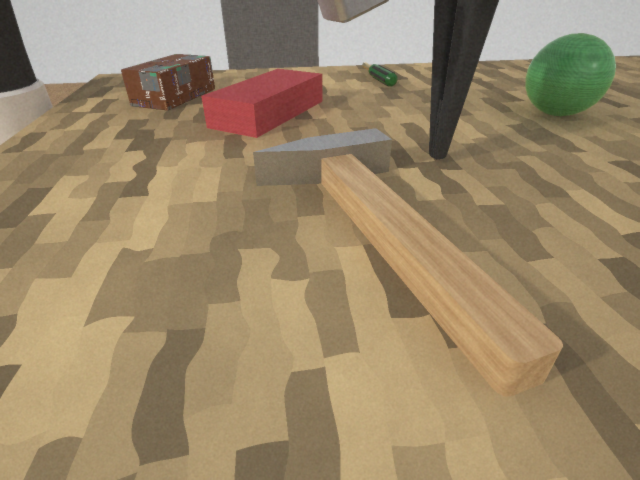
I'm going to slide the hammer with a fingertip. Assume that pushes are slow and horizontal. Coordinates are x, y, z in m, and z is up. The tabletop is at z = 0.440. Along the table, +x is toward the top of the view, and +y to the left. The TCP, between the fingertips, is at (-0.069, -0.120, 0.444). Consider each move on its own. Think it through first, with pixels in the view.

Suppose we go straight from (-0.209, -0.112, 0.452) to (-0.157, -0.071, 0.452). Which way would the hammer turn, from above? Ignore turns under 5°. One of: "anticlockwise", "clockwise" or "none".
Center of mass: (339, 163)
Path: (507, 280) to (385, 213)
Looking along the push, its line passes 0.022 m left of the center of mass.
Pushing on the left turns it clockwise.
Answer: clockwise

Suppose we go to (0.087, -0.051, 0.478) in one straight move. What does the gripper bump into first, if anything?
Path of the gripper's tip: (437, 156) to (332, 59)
Height above the table: 0.004 m to 0.038 m
Nothing is in the way.
Answer: Nothing

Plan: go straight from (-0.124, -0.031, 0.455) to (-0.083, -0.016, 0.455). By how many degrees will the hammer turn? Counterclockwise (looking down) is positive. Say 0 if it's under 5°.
Center of mass: (339, 163)
Path: (308, 177) to (285, 149)
Looking along the push, its line passes 0.028 m left of the center of mass.
Pushing on the left turns it clockwise.
Answer: -28

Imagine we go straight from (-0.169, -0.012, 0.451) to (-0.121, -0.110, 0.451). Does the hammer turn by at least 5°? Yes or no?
Center of mass: (339, 163)
Path: (264, 228) to (445, 182)
Looking along the push, its line passes 0.050 m right of the center of mass.
Pushing on the right turns it counterclockwise.
Answer: Yes

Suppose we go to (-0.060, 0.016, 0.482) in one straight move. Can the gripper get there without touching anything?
Path of the gripper's tip: (437, 156) to (237, 98)
Height above the table: 0.004 m to 0.042 m
After 0.039 m, a finger hits the hammer at (378, 130).
Answer: No
